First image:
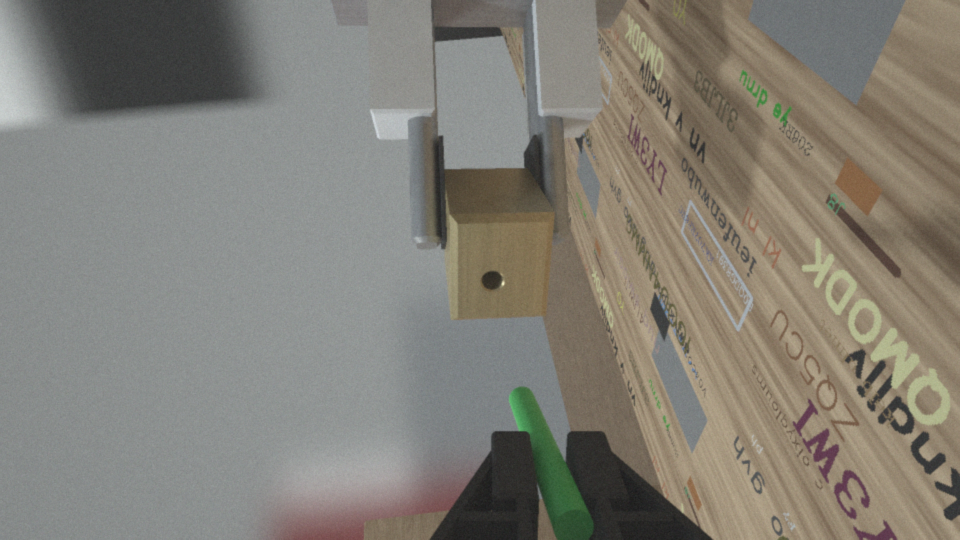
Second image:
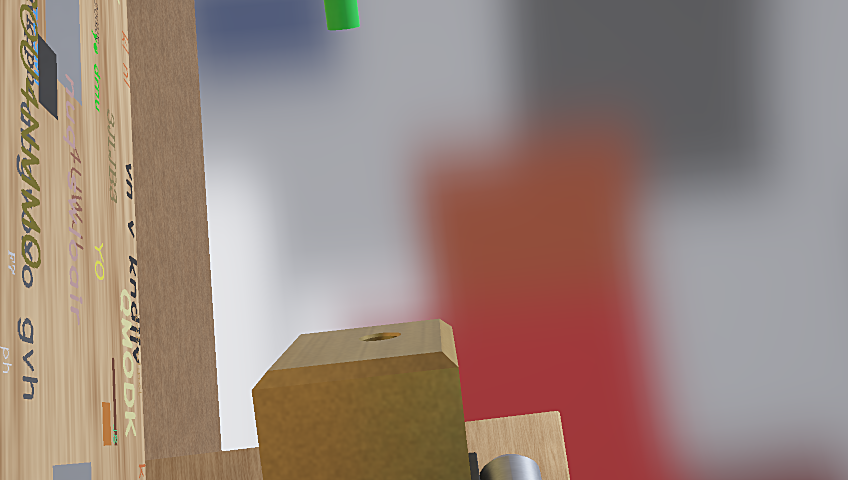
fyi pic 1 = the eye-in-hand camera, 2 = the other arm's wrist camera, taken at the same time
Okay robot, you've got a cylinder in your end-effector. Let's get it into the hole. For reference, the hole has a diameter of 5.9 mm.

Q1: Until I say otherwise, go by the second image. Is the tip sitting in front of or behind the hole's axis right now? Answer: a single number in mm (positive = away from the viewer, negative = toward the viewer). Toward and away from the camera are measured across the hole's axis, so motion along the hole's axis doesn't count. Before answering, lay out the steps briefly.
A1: The second image: tip at (343, 27), hole at (379, 336)
The first image: tip at (521, 398), hole at (492, 281)
Let g be the gap along the axis, d the offset away from the second image's camera, and s the offset to the right in the second image
s ≈ 0.1 mm
In the second image it looks 48.3 mm out along the axis: 0.99 g + 0.17 d = 48.3
In the first image it looks 24.2 mm out along the axis: 0.49 g + 0.86 d - 0.14 s = 24.2
Solving: g = 48.7 mm, d = 0.4 mm
Final answer: 0.4
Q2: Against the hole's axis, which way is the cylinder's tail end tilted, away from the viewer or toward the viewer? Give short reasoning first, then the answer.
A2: If it were straight, the cylinder would be seen about 102° from end-on
It's seen about 84° from end-on
Its tail end leans 102 - 84 = 18° toward the viewer, so its tip points away from the viewer
Final answer: toward
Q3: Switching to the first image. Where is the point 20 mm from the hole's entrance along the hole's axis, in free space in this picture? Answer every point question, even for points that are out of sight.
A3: (502, 319)
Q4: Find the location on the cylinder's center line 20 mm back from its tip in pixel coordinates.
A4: (540, 446)
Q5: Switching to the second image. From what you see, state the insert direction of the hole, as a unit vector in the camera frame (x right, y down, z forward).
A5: [0.11, 0.99, 0.06]
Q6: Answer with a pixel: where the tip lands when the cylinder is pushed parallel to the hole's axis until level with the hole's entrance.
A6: (380, 336)
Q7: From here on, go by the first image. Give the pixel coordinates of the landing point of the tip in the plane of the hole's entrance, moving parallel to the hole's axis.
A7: (492, 282)
